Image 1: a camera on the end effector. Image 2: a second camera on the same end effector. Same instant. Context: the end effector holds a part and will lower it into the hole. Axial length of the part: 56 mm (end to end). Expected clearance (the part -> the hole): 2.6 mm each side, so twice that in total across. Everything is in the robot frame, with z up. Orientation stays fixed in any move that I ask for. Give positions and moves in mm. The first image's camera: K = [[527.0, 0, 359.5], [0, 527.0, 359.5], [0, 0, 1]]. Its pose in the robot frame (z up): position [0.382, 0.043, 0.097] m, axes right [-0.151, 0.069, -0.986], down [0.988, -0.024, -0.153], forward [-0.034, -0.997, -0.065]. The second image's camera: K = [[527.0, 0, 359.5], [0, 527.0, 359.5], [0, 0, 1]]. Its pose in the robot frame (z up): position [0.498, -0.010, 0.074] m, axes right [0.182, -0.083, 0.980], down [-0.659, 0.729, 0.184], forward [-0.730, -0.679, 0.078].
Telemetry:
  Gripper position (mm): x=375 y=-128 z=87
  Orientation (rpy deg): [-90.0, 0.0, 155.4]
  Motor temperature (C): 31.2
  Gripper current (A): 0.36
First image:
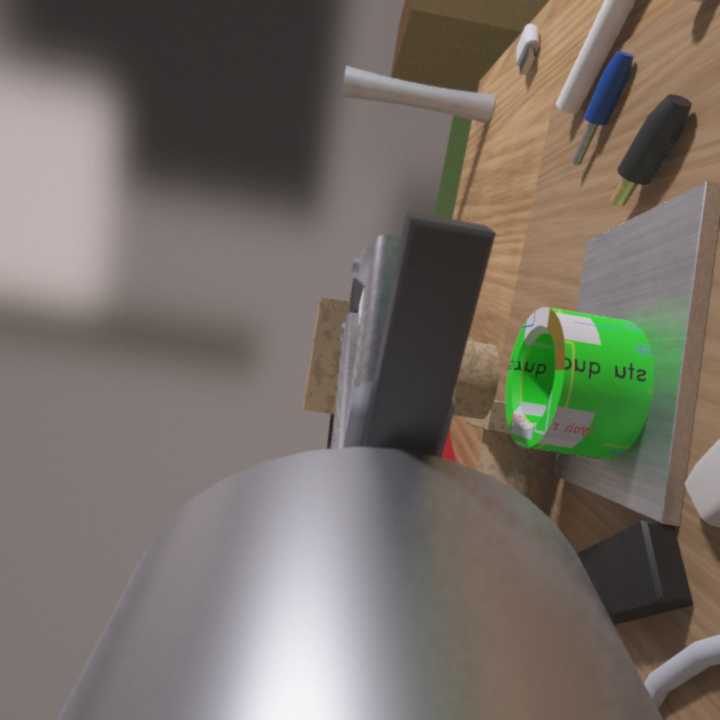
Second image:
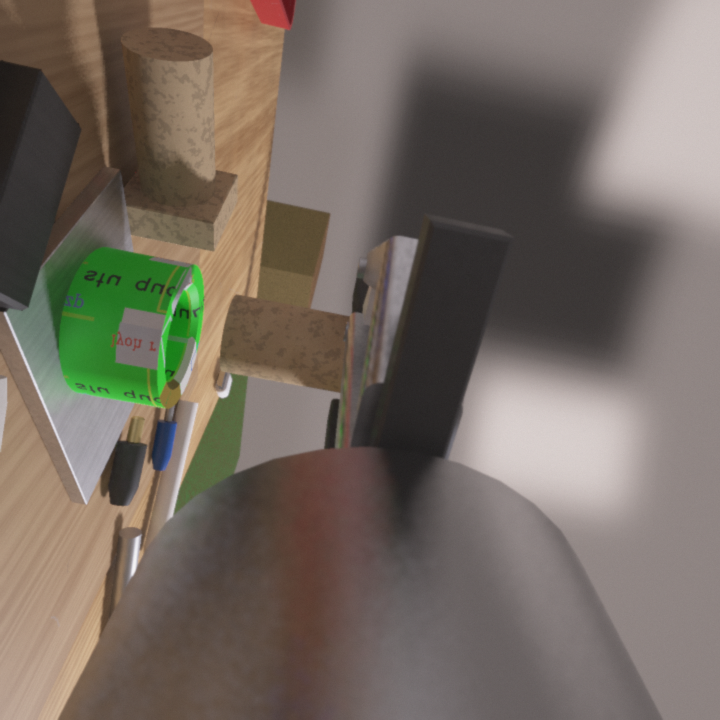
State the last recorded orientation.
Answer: [-90.0, 0.0, 155.4]

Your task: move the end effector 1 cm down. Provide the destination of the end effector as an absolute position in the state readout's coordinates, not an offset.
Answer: x=375 y=-128 z=77

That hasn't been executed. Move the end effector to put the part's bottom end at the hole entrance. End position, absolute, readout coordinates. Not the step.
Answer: x=371 y=-126 z=73
